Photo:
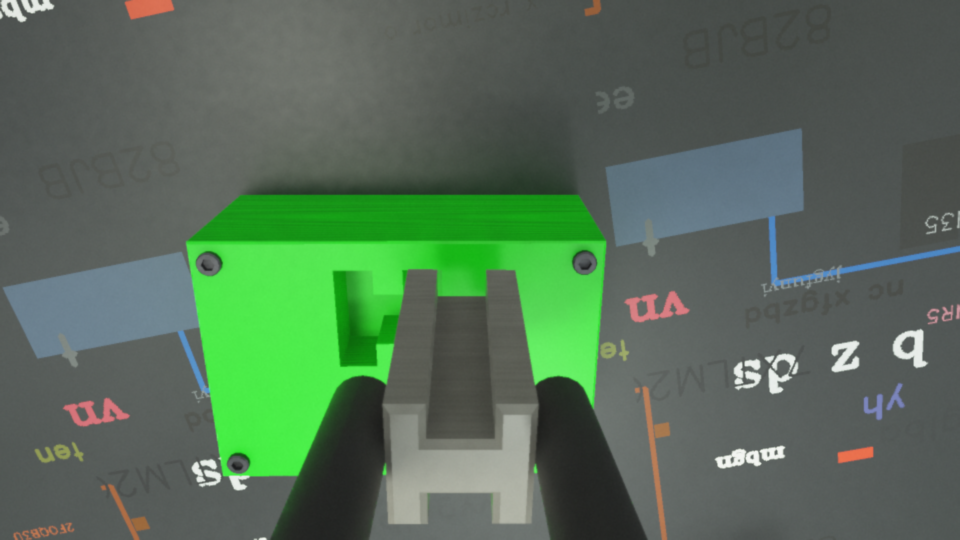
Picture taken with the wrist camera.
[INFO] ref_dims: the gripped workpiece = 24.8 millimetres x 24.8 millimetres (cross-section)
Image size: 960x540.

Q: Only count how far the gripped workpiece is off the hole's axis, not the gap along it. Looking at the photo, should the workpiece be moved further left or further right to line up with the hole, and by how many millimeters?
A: Further left, 17.8 mm
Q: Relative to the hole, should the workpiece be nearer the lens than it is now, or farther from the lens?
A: Farther
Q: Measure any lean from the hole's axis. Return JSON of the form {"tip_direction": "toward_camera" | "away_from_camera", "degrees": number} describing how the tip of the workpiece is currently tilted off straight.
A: {"tip_direction": "toward_camera", "degrees": 2.3}
